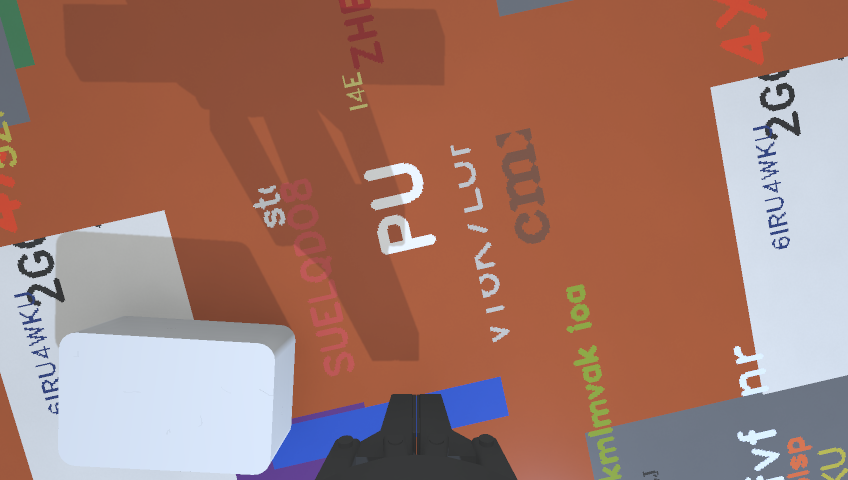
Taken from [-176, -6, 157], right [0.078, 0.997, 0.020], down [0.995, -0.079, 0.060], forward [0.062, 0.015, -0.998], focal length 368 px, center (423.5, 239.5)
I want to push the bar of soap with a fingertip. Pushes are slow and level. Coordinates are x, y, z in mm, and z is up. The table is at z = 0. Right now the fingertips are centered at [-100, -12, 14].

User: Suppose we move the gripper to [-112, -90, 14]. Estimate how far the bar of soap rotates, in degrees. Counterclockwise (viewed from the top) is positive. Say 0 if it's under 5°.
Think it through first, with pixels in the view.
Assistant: The push goes from [416, 408] to [215, 398].
In the view, it goes mostly left.
The center of mass is at [185, 390]. Projected to the push's height, it's at [182, 393].
The push's line passes through the center of mass.
Pushing left, through the center of mass, slides it with almost no turn.
Answer: 0
